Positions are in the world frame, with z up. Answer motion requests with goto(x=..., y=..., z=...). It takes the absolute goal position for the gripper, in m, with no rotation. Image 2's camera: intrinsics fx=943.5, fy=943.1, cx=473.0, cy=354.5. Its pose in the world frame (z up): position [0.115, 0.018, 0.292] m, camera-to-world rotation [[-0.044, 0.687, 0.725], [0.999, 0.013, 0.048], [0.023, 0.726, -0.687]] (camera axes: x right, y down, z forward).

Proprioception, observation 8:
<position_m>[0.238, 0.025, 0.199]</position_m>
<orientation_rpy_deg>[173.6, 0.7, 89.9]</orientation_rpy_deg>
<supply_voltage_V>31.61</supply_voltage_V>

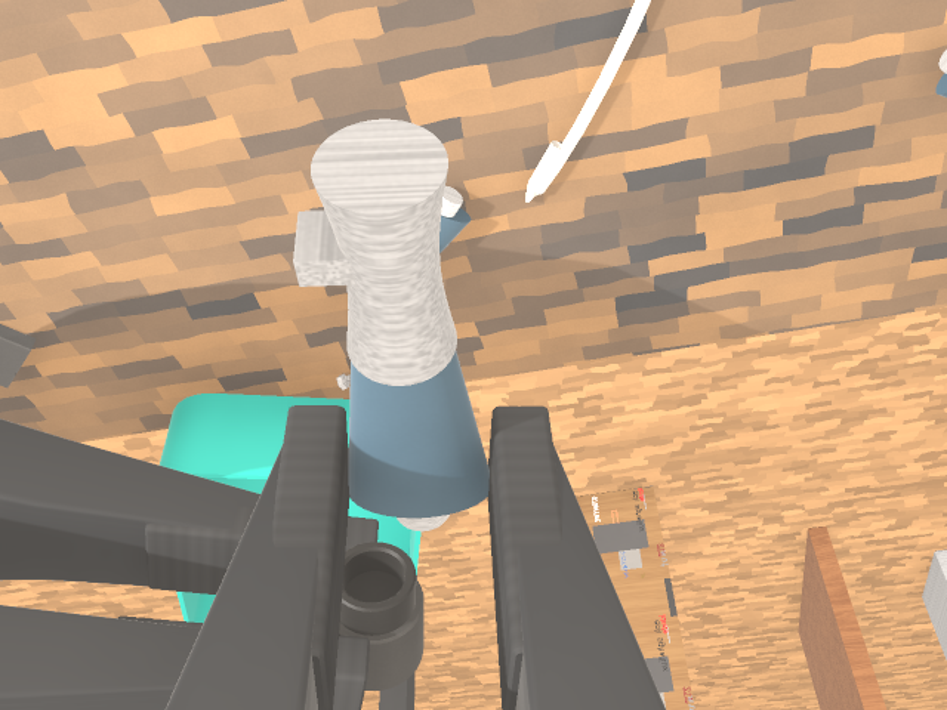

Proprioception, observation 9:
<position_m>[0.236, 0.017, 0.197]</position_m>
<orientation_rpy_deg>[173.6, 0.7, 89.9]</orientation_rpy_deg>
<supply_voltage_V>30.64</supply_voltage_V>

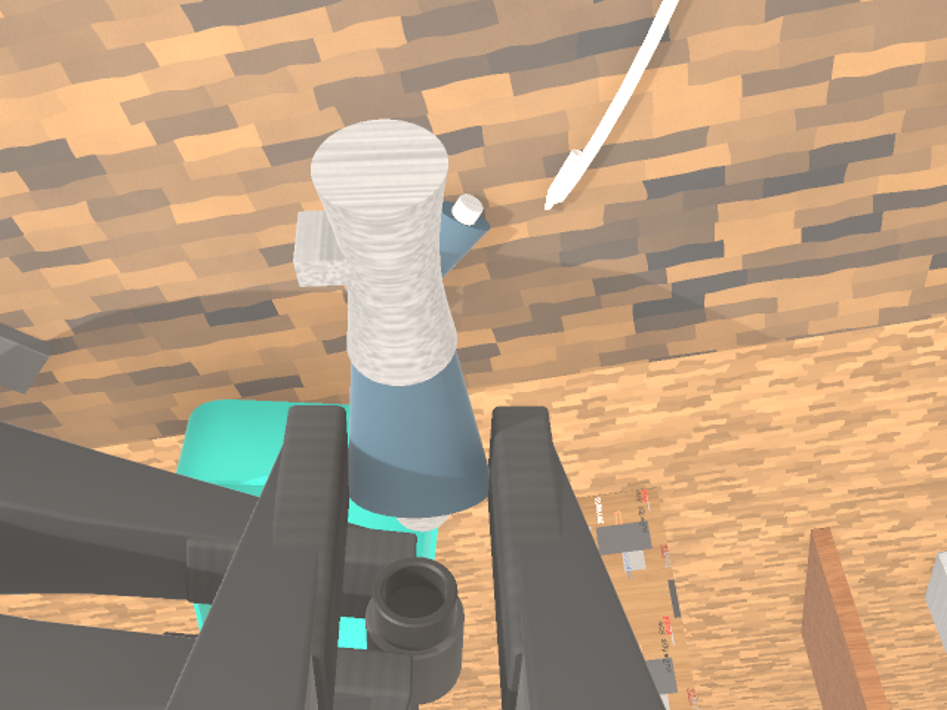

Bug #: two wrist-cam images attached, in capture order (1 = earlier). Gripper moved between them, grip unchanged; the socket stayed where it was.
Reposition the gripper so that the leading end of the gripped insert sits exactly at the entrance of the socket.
goto(x=0.255, y=0.016, z=0.202)

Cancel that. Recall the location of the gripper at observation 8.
[0.238, 0.025, 0.199]

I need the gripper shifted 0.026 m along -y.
goto(x=0.236, y=-0.009, z=0.197)
